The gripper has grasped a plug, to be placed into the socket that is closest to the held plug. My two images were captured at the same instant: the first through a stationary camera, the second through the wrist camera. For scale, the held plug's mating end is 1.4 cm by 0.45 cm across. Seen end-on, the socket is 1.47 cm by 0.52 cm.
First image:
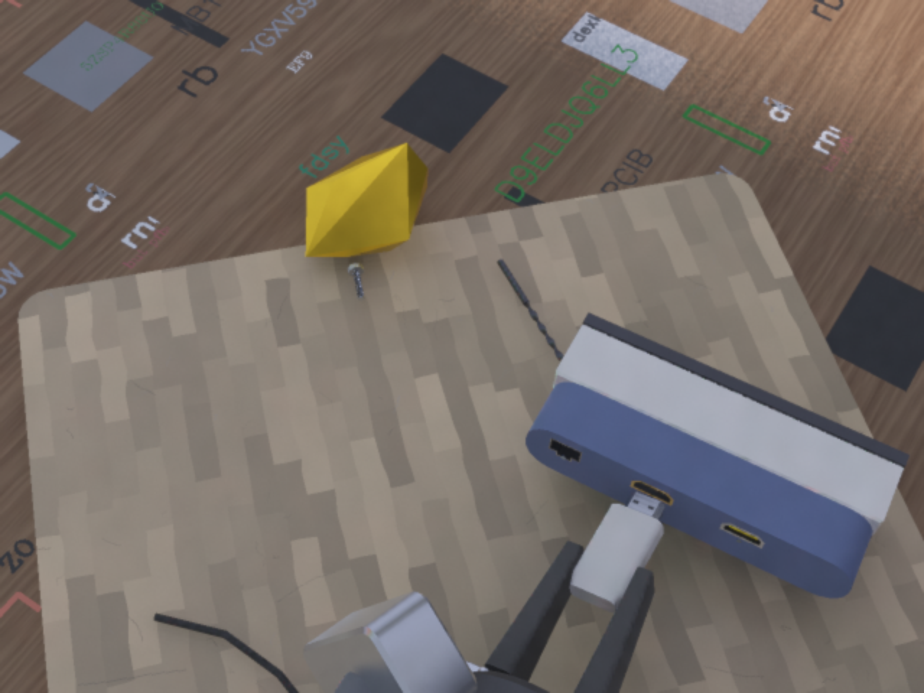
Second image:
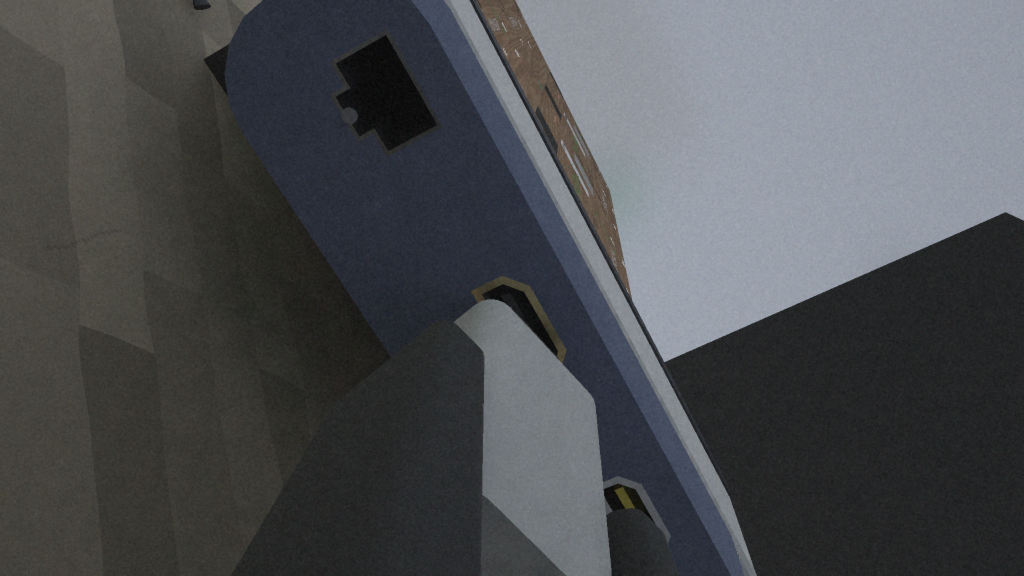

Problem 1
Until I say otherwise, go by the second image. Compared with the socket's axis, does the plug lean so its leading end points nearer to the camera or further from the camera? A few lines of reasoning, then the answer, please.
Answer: If it were straight, the plug would be seen about 27° from end-on
It's seen about 25° from end-on
Its tail end leans 27 - 25 = 2° nearer to the camera, so its leading end points further from the camera
Answer: further
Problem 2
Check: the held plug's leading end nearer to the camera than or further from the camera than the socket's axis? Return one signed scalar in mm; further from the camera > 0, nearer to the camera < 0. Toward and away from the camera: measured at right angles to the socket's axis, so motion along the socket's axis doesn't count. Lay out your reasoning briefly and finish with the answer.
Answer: The second image: leading end at (522, 342), socket at (524, 329)
The first image: leading end at (648, 499), socket at (652, 491)
Let g be the gap along the axis, d the offset away from the second image's camera, and s the offset to the right in the second image
s ≈ -0.2 mm
In the second image it looks 1.7 mm out along the axis: 0.44 g + 0.9 d = 1.7
In the first image it looks 3.2 mm out along the axis: 0.88 g + 0.21 d - 0.43 s = 3.2
Solving: g = 3.5 mm, d = 0.2 mm
Answer: 0.2
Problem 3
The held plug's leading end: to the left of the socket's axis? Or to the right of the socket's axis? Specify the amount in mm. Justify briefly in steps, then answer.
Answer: Leading end at (522, 342), socket at (524, 329)
Gap along the axis ≈ 3.5 mm
Pushed straight in, it lands at (522, 330)
Its miss has a component of 1.6 px to the left
Scale that way ≈ 7.29 px/mm
Offset = 1.6 / 7.29 = 0.2 mm
Answer: 0.2 mm left
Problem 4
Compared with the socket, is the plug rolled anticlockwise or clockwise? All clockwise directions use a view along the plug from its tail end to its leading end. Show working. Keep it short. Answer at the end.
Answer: Across its leading end, its midline runs from (487, 304) to (556, 378)
Matched to the socket, that would run from (497, 298) to (546, 384)
So it's rolled about 13° anticlockwise
Answer: anticlockwise
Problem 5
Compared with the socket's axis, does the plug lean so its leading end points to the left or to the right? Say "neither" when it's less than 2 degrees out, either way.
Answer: neither
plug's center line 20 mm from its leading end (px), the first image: (624, 541)
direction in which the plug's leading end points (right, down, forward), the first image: [0.51, -0.71, 0.49]
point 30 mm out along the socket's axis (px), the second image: (520, 457)
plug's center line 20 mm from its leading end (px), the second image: (516, 417)
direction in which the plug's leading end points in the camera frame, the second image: [0.05, -0.36, 0.93]
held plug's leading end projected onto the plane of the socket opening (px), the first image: (652, 491)
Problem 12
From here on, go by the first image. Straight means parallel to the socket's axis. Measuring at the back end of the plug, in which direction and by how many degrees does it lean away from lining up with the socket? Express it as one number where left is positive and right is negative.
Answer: +3°
